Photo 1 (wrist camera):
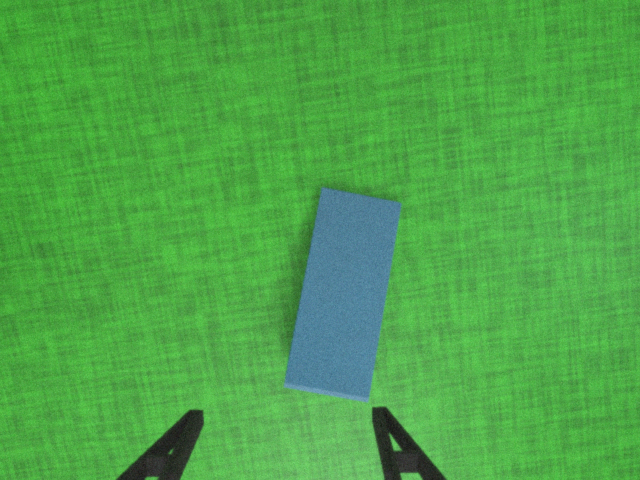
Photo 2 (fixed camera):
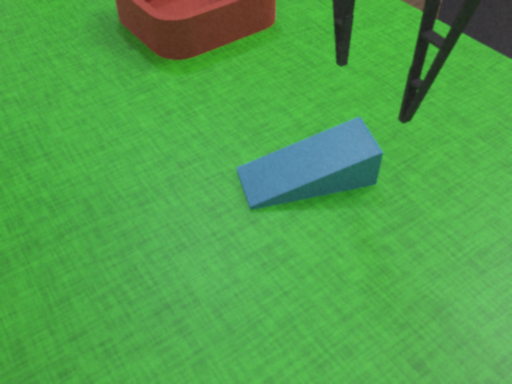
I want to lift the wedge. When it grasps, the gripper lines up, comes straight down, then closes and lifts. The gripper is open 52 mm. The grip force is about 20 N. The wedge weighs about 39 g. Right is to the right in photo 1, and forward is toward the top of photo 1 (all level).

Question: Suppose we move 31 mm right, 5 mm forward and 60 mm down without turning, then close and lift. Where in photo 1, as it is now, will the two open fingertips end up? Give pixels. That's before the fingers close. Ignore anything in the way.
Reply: (308, 333) and (428, 331)

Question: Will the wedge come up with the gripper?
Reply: No.
